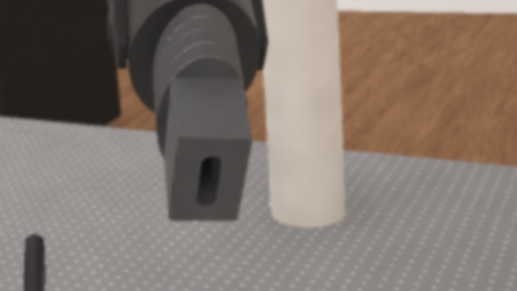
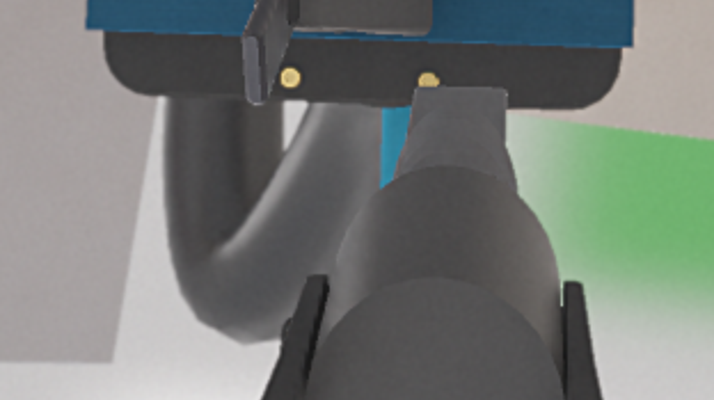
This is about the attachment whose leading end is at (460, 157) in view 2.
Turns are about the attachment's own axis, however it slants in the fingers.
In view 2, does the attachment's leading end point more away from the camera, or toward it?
Away

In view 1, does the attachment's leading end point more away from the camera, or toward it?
Toward

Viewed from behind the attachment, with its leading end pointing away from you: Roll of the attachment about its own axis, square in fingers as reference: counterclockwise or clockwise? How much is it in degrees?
0 degrees

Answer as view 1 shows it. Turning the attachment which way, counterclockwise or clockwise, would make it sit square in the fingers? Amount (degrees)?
0 degrees
